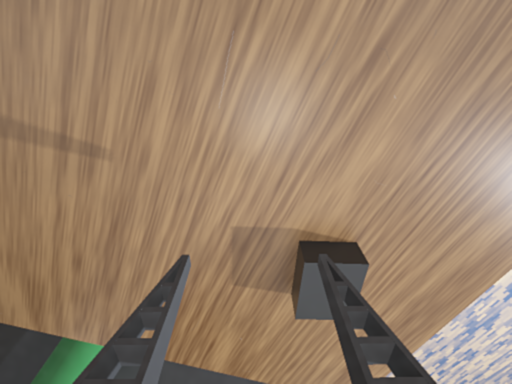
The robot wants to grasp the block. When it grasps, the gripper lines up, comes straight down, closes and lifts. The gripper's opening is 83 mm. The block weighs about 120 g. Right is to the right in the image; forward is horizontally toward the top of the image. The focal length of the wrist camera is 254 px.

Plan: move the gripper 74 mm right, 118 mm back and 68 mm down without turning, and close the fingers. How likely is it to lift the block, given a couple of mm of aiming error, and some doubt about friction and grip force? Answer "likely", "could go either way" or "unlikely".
likely

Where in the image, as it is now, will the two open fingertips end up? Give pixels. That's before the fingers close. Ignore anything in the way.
[284, 299] and [359, 298]

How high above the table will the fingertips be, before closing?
6 mm

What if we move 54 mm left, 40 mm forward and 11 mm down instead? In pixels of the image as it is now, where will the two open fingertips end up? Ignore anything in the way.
[98, 198] and [233, 197]

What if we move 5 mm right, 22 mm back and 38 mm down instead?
[209, 248] and [310, 248]

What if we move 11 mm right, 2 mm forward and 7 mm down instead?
[209, 250] and [332, 250]

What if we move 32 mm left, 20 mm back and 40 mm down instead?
[165, 244] and [265, 244]

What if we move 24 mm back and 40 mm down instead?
[204, 248] and [304, 248]

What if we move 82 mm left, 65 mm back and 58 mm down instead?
[126, 269] and [212, 269]

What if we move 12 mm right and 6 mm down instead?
[209, 253] and [333, 253]
